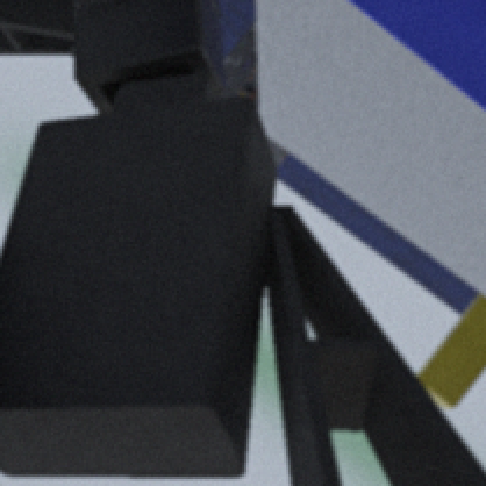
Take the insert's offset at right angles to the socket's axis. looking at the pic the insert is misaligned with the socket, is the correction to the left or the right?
to the left
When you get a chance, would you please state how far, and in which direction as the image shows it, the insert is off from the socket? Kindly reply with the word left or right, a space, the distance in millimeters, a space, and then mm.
right 2.5 mm
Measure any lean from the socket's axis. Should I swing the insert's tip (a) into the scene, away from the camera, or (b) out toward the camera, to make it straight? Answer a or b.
b
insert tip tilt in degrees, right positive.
9
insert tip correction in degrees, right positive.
-9
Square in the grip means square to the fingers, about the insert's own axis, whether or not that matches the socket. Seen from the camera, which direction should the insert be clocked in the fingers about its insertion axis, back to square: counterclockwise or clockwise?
clockwise
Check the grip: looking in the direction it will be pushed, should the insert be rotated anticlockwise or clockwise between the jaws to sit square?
It should be rotated clockwise between the jaws.
